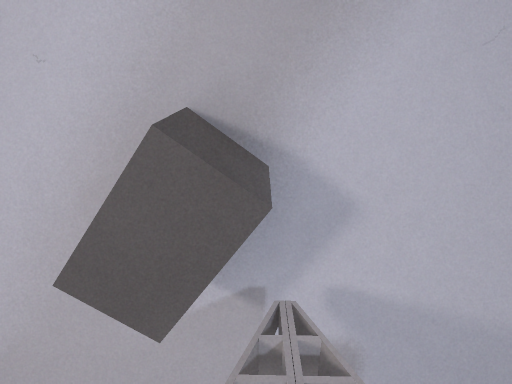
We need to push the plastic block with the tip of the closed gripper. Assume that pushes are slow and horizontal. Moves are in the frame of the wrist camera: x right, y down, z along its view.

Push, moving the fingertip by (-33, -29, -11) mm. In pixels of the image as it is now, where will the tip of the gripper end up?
(188, 238)

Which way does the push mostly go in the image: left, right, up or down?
left

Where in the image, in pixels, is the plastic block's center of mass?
(174, 218)

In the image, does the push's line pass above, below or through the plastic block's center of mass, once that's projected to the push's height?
Through it

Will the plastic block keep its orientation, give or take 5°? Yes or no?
Yes

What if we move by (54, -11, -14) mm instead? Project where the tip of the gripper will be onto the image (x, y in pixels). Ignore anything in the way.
(455, 295)
